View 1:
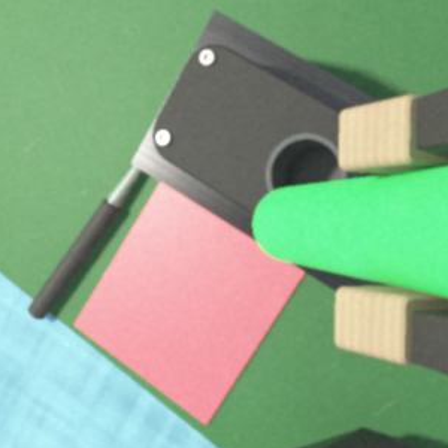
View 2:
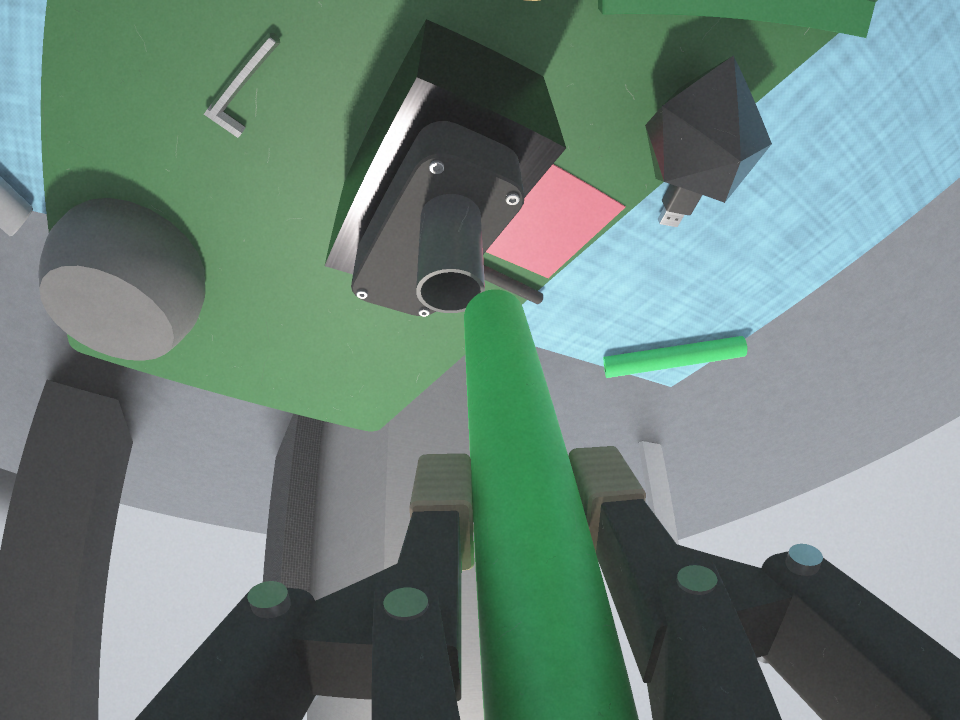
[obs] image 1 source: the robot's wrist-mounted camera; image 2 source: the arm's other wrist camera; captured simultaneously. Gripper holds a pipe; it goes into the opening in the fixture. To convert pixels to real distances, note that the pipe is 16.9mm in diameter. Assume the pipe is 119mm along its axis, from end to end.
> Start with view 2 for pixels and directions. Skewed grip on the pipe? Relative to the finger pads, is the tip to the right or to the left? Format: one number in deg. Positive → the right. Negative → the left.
-1

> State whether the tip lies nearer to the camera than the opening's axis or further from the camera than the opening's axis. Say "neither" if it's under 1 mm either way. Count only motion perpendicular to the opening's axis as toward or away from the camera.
Further

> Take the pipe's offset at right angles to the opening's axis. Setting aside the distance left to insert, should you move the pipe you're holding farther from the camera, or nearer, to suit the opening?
Nearer

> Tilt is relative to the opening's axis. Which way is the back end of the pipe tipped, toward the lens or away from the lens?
Toward the lens

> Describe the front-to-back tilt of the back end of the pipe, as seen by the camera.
Leaning toward the camera
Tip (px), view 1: (289, 224)
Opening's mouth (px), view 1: (305, 174)
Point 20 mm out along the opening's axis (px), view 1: (285, 167)
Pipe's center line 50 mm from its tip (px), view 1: (369, 228)
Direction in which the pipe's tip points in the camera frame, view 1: [-0.25, -0.03, 0.97]
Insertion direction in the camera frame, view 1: [0.25, -0.01, 0.97]
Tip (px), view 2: (494, 317)
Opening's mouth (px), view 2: (450, 292)
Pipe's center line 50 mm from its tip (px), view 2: (513, 426)
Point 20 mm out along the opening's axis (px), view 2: (451, 351)
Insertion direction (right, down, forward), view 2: [-0.04, -0.85, 0.53]
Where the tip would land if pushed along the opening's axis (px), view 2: (492, 294)
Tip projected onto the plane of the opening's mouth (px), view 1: (297, 224)
